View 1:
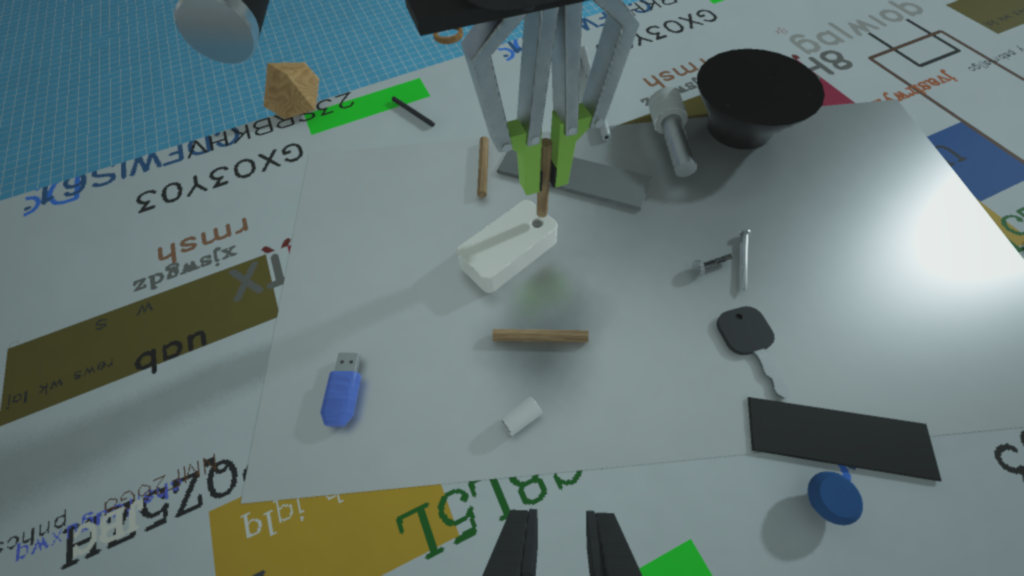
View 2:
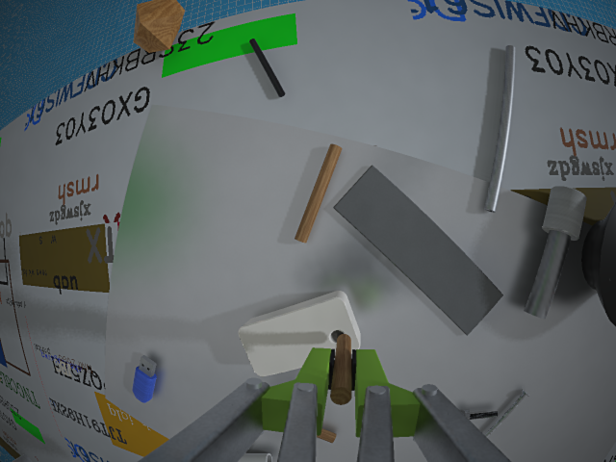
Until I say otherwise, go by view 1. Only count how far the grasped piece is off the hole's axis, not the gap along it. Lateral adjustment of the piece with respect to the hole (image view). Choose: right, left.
Left
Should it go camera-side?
Yes.
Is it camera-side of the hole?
No.
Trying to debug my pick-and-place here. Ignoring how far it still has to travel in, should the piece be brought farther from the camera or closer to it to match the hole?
Closer
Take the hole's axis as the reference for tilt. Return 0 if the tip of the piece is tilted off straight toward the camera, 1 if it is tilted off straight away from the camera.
0
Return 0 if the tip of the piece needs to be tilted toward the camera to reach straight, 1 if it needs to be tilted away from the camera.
1
